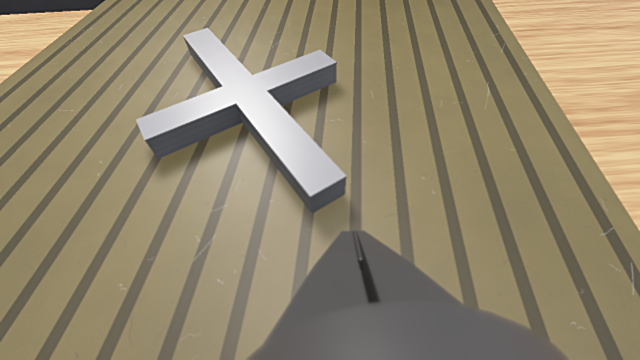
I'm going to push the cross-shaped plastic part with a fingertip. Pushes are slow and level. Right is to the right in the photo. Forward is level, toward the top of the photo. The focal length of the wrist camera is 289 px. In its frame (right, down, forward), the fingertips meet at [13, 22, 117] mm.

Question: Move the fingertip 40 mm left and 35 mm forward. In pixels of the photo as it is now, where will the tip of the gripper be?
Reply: [264, 169]

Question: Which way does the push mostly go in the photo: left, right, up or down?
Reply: left

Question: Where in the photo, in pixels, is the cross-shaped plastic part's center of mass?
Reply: [247, 98]

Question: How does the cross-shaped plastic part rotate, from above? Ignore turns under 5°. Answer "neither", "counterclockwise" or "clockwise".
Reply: clockwise

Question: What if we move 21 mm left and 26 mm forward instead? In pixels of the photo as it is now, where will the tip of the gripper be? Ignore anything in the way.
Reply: [303, 184]

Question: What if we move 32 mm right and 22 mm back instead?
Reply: [446, 290]
